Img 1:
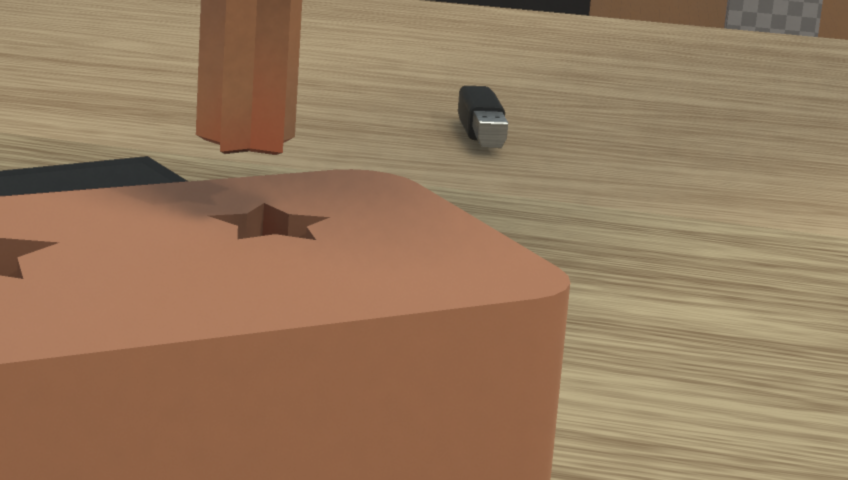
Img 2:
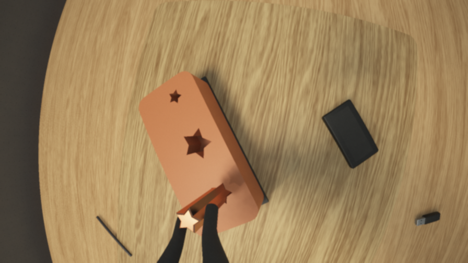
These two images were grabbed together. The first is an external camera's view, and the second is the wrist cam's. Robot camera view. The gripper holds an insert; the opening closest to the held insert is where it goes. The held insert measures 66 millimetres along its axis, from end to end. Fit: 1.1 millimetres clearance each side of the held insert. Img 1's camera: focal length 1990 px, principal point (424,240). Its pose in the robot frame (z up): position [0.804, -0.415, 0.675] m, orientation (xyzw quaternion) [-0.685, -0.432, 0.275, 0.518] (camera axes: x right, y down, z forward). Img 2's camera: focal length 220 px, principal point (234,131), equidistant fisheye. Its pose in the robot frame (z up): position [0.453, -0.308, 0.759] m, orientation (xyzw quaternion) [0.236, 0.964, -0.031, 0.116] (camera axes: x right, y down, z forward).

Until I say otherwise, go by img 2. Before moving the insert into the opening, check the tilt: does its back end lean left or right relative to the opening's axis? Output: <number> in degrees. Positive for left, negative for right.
0
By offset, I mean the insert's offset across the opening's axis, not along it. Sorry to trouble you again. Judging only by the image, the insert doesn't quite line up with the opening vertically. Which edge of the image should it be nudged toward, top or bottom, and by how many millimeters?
Bottom, 4.7 mm
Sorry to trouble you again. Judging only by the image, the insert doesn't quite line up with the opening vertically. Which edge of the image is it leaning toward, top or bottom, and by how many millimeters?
Top, 4.7 mm
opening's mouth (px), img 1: (271,222)
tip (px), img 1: (246,144)
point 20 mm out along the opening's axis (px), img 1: (277,101)
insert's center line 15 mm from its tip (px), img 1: (251,53)
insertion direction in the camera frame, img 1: [-0.07, 0.95, 0.31]
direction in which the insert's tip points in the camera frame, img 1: [-0.07, 0.95, 0.31]
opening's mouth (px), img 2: (221,193)
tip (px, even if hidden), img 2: (221,192)
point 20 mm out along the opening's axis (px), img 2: (214,200)
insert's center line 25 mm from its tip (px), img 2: (211,201)
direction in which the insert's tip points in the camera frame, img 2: [0.24, 0.00, 0.97]
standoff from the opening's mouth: 11.6 mm
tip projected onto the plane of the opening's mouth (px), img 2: (225,189)
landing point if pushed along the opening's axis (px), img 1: (243,213)
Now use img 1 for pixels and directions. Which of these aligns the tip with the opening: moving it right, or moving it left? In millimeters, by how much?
4.5 mm right
